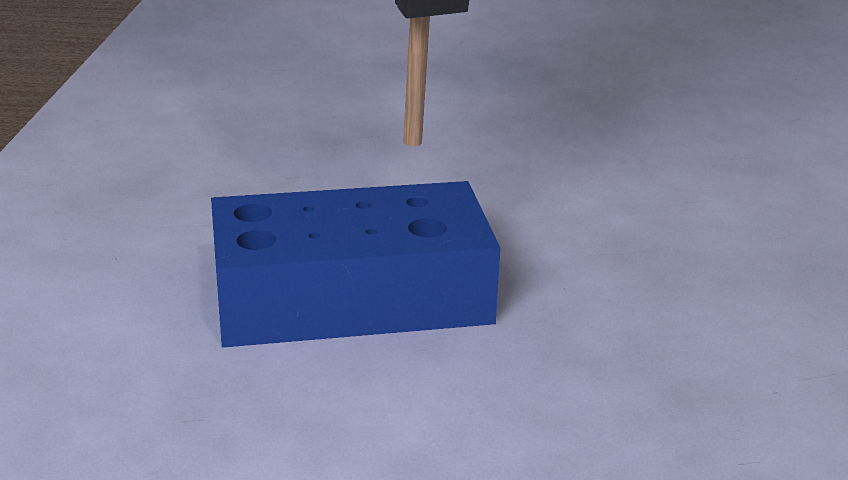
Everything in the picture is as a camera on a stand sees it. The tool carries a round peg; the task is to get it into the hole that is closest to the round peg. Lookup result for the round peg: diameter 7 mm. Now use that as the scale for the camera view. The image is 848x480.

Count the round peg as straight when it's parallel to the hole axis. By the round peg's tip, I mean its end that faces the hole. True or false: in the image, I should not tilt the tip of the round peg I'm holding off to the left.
True

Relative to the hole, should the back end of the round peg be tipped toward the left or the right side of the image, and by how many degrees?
Toward the left side, 2 degrees

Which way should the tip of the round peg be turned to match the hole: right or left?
Right

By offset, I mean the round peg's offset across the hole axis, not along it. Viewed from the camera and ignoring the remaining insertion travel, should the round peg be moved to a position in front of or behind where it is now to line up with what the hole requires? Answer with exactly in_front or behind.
behind

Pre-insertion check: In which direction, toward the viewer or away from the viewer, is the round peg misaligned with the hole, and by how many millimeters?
Toward the viewer, 1.8 mm

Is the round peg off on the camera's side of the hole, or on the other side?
the camera's side

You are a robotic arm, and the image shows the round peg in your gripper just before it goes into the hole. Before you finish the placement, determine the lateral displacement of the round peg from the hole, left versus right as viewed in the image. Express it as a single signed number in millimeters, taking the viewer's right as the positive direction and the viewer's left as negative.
-2.3 mm

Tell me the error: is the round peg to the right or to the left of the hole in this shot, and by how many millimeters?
To the left, 2.3 millimeters
